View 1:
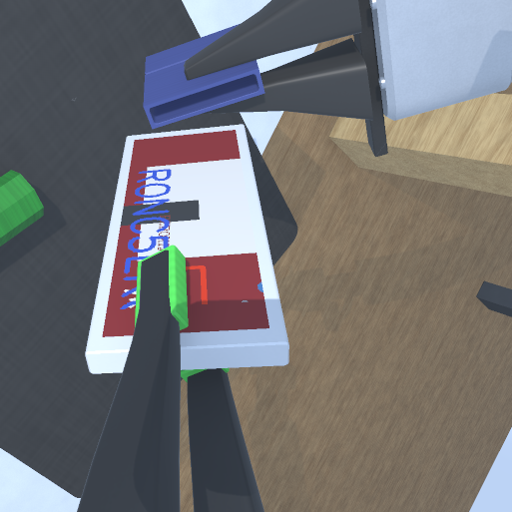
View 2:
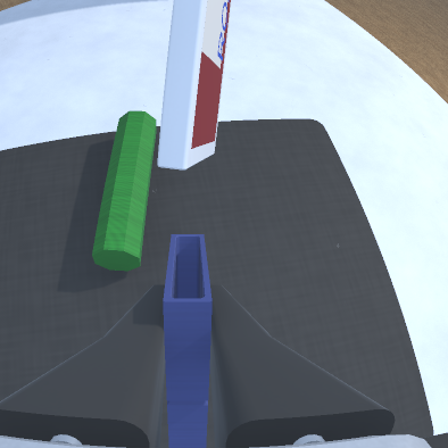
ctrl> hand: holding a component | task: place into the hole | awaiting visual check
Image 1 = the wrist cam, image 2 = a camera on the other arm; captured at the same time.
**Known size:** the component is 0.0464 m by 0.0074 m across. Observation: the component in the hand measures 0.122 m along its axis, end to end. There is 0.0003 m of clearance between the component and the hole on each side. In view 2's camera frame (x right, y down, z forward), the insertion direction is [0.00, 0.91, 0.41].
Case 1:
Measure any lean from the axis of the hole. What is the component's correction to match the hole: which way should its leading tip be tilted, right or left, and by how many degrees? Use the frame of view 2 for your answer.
Right, 5.8 degrees

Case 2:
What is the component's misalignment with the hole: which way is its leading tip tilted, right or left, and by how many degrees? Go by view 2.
Left, 5.8 degrees

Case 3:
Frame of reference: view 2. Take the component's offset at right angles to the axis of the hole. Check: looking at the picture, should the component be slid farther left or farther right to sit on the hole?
Farther left

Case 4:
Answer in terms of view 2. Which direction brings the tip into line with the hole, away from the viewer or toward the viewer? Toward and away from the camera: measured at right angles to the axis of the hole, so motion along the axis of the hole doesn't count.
Toward

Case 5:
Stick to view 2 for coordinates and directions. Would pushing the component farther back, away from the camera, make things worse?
Yes

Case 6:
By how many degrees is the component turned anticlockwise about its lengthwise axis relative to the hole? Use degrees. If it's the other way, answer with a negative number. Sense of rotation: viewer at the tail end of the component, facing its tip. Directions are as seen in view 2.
-12.5

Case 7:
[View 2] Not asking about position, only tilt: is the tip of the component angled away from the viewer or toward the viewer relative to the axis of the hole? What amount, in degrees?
0.0 deg

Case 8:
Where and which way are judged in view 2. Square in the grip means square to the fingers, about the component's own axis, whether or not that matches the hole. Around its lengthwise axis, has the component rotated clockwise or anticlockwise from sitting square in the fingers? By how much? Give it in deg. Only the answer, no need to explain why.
Clockwise, 26.9 deg
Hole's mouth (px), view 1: (203, 99)
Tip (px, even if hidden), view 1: (185, 138)
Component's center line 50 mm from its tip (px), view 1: (185, 202)
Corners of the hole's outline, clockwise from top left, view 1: (148, 108), (255, 73), (259, 90), (154, 124)
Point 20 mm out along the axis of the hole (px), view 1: (206, 122)
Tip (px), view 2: (190, 159)
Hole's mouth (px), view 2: (187, 261)
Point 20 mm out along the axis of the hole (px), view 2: (187, 195)
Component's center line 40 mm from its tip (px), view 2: (205, 27)
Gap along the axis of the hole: 29 mm
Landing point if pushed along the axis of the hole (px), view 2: (190, 250)
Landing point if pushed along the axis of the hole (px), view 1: (183, 104)
